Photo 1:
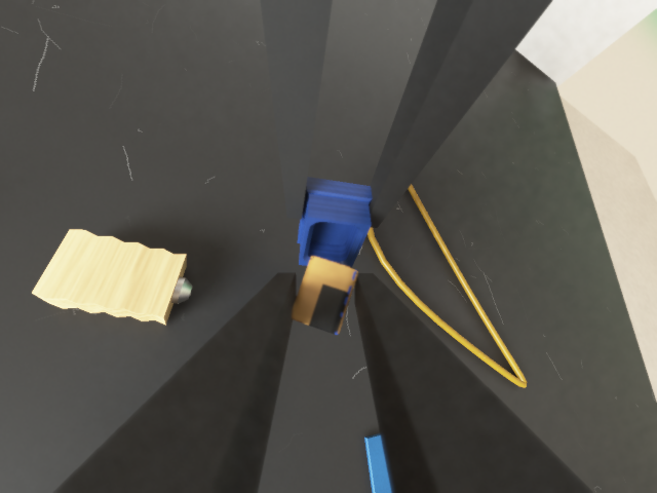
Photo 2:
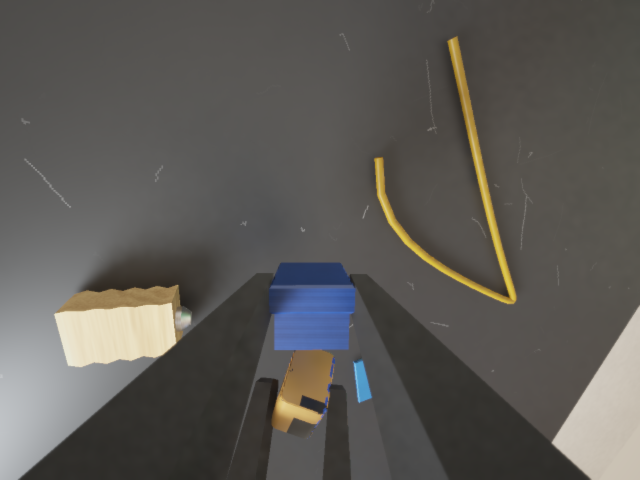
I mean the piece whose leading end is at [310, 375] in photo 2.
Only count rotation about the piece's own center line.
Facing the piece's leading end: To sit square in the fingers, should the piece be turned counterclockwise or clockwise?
Counterclockwise
